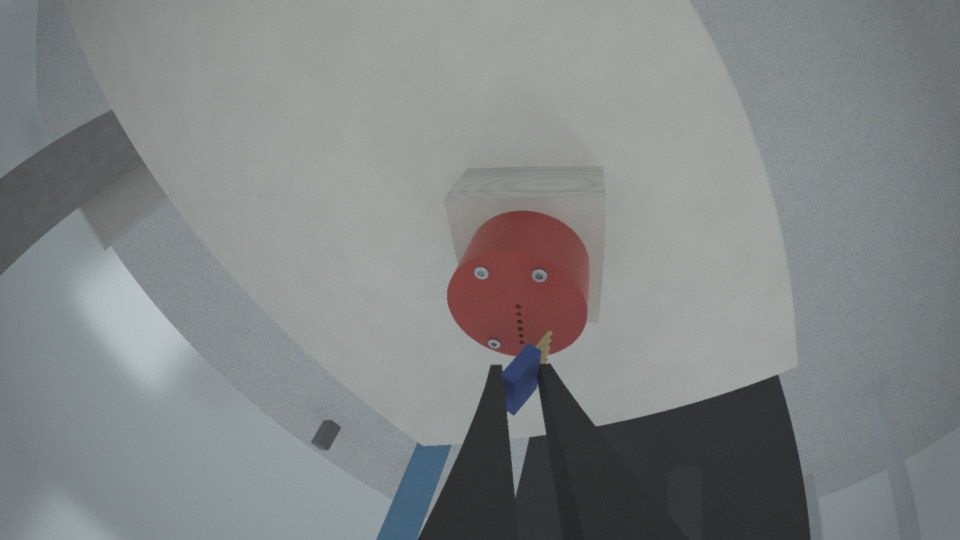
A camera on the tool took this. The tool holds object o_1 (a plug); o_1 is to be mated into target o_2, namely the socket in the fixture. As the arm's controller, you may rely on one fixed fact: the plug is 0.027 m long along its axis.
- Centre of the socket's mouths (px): (519, 325)
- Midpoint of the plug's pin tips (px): (547, 349)
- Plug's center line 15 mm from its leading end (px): (526, 375)
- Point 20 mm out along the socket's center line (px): (511, 356)
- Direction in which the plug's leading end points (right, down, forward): [0.65, -0.56, 0.52]
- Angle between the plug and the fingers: 47 degrees
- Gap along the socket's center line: 24 mm
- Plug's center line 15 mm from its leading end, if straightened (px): (542, 378)
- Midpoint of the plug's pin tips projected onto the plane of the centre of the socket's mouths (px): (554, 310)
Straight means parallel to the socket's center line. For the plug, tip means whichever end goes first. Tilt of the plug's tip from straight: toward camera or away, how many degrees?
Toward, 10°
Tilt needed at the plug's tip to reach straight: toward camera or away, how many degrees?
Away, 10°
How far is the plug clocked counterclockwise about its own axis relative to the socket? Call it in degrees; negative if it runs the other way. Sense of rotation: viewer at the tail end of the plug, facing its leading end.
-8
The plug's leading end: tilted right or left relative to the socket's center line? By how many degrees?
25 degrees right
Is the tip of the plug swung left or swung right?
It's swung right.
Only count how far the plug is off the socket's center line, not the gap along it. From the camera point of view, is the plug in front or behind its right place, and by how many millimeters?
In front, 15 mm
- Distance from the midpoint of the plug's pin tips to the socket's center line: 21 mm
